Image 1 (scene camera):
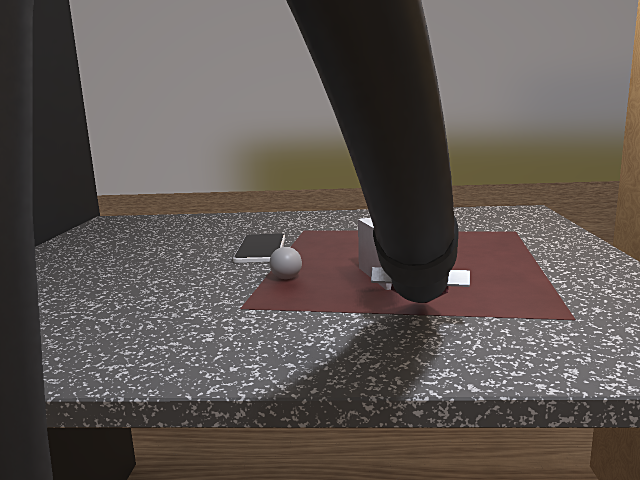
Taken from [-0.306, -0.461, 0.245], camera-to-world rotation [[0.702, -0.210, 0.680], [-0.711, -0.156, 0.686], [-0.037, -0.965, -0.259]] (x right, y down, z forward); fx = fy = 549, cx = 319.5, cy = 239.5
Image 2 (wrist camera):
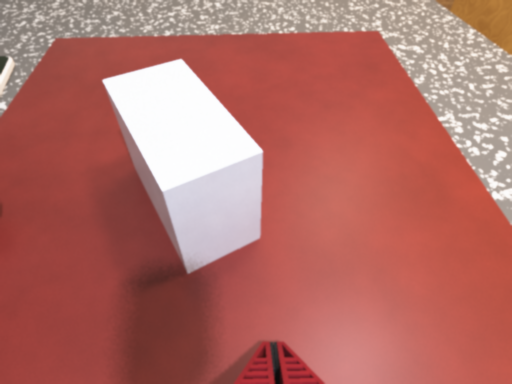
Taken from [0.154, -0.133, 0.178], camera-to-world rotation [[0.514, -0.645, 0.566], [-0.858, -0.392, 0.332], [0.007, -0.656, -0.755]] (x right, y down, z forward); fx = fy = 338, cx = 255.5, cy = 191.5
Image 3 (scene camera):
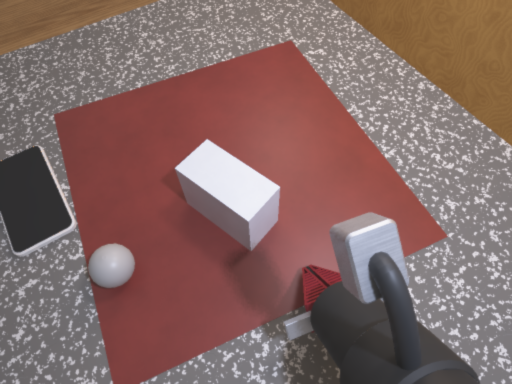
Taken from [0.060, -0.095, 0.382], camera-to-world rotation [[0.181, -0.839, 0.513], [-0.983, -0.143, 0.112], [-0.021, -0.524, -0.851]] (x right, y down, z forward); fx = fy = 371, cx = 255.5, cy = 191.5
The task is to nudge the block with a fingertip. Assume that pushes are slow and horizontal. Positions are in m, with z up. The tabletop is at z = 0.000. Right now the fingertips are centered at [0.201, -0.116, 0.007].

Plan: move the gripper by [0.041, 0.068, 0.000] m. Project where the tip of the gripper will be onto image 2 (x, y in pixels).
[208, 227]

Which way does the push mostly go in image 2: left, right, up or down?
up

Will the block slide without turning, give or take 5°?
Yes.

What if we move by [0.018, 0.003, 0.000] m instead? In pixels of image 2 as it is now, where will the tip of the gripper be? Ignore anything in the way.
[286, 314]

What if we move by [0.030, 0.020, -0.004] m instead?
[267, 283]
